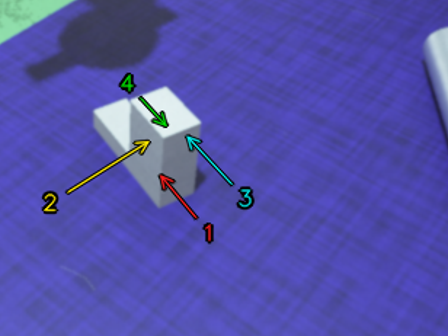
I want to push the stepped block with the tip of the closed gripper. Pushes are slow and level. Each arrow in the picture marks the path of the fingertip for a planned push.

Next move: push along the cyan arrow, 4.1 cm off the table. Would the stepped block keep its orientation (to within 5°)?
No.
